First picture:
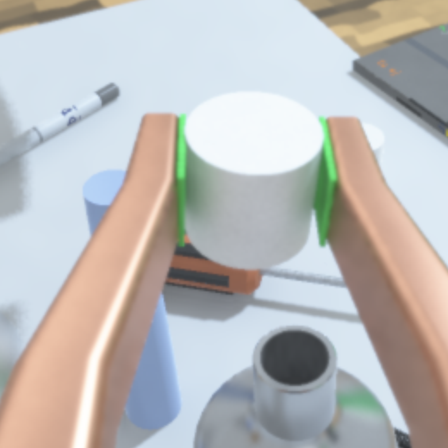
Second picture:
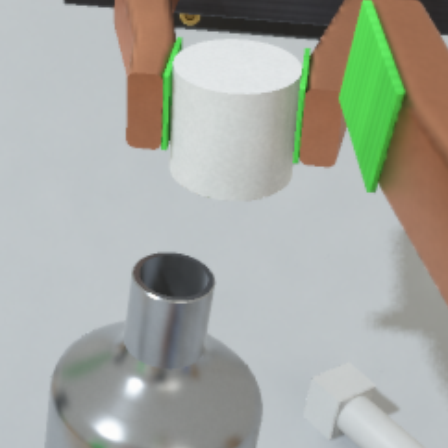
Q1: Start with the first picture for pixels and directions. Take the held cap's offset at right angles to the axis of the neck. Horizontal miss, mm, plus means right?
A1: -8 mm

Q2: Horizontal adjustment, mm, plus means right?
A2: 8 mm

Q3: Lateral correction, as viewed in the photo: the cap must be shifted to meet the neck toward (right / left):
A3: Right

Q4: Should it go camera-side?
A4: Yes.

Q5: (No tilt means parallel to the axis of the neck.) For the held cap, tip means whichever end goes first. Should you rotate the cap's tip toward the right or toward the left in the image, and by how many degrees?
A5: Toward the right, 5°

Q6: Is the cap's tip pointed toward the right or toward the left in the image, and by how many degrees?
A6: Toward the left, 5°

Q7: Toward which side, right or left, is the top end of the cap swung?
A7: right
